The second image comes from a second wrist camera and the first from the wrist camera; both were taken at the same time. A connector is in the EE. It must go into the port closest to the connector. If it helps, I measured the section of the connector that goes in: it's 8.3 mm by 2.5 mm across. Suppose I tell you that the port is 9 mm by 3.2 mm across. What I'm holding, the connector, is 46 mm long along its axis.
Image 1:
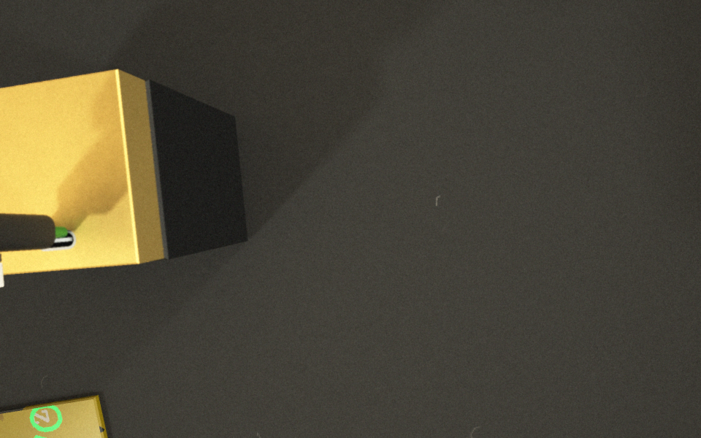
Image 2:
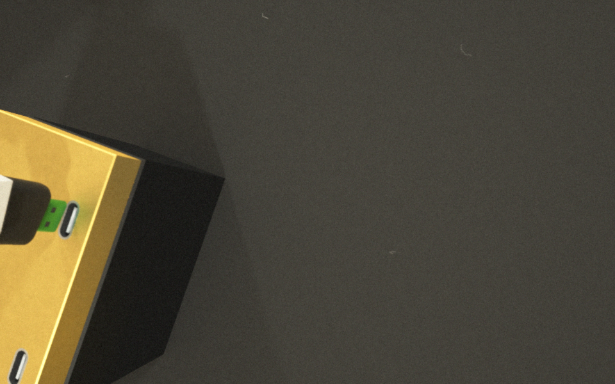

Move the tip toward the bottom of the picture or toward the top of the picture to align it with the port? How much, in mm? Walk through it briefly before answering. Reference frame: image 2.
Tip at (58, 216), port at (68, 220)
Gap along the axis ≈ 1.5 mm
Pushed straight in, it lands at (63, 216)
Its miss has a component of 3.4 px toward the top of the picture
Scale that way ≈ 4.0 px/mm
Offset = 3.4 / 4.0 = 0.8 mm
=> 0.8 mm down

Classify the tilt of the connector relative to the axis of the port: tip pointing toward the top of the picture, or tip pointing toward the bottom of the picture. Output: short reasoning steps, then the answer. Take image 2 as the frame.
Tip at (58, 216)
10 mm back along its center line: (20, 212)
If it were straight, that would be at (20, 216)
The difference has a component of 3.8 px toward the top of the picture
At about 4.49 px/mm, that's 3.8 / 4.49 = 0.8 mm
Its back end leans asin(0.8 / 10) = 5° that way, so its tip points toward the bottom of the picture
=> down

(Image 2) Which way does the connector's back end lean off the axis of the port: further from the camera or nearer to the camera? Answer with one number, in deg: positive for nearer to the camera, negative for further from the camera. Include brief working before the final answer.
If it were straight, the connector would be seen about 46° from end-on
It's seen about 48° from end-on
Its back end leans 48 - 46 = 2° further from the camera, so its tip points nearer to the camera
=> -2

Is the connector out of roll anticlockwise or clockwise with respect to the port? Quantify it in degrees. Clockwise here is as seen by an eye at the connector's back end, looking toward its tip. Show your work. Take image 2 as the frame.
Across its tip, its midline runs from (52, 231) to (65, 201)
Matched to the port, that would run from (52, 232) to (65, 201)
So it's rolled about 2° clockwise
=> 2° clockwise

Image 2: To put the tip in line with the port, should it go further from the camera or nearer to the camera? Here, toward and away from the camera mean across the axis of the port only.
nearer

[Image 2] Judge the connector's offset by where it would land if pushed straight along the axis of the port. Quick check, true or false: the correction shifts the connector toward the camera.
True

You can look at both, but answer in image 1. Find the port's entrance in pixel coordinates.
(56, 240)

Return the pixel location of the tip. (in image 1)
(50, 232)

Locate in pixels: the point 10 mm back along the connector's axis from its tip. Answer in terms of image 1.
(12, 233)

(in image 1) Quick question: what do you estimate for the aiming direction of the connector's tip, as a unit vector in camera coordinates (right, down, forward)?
[0.10, 0.02, 0.99]

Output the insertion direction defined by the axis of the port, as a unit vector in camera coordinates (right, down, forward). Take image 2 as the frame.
[0.24, 0.07, 0.97]

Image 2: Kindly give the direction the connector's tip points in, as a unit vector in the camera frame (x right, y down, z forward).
[0.26, 0.15, 0.95]

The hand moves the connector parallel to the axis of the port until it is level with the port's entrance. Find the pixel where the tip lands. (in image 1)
(56, 232)

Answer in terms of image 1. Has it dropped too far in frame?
No

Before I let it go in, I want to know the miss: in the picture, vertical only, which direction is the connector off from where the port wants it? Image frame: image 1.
Up
